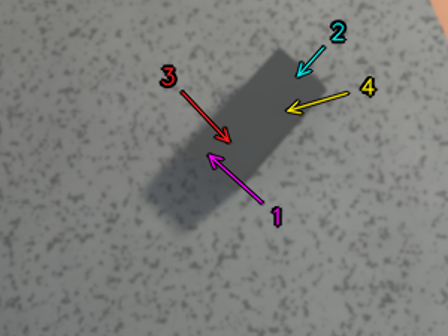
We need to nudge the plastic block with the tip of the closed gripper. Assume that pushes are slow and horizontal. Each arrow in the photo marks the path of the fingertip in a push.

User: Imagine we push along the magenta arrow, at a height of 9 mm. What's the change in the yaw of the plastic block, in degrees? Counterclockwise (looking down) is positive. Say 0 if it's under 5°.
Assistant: -32
